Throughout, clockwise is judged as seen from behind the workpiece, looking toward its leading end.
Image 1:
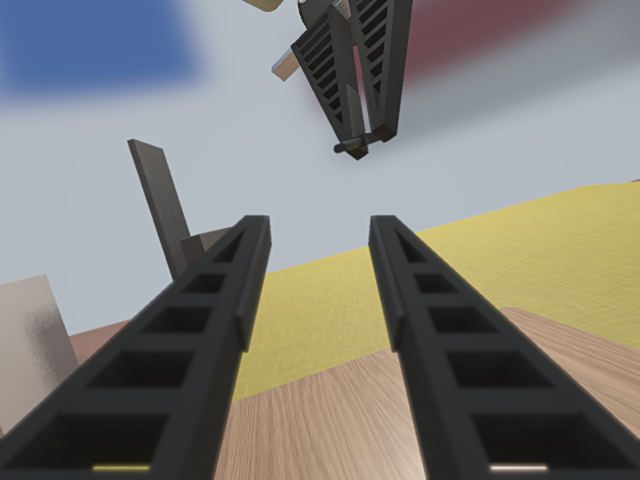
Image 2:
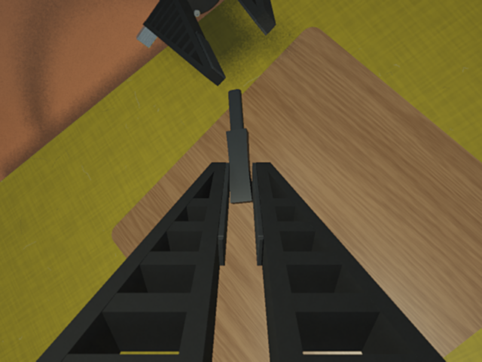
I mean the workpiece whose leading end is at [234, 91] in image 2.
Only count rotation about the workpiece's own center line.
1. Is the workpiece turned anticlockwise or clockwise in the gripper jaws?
Anticlockwise
